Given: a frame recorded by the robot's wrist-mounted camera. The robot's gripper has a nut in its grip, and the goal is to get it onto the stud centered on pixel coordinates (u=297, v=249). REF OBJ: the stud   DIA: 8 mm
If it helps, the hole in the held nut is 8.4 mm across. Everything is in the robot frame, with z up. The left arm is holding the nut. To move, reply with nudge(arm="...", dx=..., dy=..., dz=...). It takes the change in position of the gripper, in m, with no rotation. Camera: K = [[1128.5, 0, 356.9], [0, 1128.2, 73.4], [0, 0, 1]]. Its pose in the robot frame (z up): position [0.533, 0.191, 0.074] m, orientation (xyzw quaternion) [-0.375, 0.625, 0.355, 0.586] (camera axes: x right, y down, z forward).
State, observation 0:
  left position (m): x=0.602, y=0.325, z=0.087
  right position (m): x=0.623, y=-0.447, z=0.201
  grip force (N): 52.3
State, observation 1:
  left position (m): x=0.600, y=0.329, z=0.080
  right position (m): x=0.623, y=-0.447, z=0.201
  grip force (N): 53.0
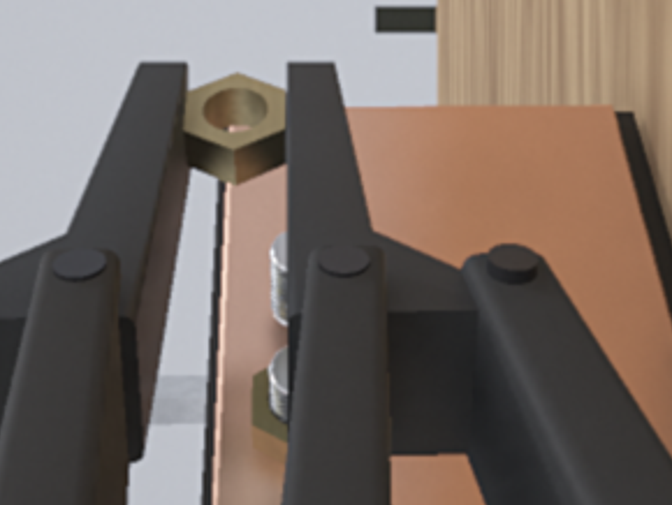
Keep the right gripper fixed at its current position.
nudge(arm="right", dx=0.000, dy=0.000, dz=0.000)
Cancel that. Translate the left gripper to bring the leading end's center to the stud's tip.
nudge(arm="left", dx=-0.008, dy=0.018, dz=-0.008)
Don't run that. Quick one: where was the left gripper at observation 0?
x=0.602, y=0.325, z=0.087
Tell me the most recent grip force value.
53.0 N
